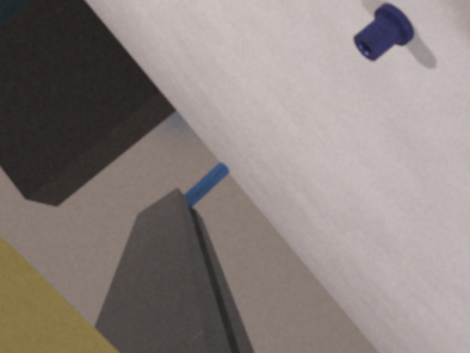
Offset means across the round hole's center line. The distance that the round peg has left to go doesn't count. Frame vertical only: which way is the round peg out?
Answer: Toward the bottom
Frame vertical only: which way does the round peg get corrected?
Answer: Toward the top
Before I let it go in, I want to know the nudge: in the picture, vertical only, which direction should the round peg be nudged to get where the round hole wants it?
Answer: Up
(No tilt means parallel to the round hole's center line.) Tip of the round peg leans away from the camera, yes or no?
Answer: Yes
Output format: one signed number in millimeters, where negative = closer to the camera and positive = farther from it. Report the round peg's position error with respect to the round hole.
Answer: -1.4
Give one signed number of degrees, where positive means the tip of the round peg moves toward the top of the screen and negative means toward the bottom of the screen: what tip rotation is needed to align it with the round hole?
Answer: -3
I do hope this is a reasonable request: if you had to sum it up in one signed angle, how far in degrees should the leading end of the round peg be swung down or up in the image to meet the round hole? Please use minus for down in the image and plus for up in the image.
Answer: -3°
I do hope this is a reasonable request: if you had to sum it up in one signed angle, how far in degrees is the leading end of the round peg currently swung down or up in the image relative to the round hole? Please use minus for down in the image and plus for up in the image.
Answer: +3°
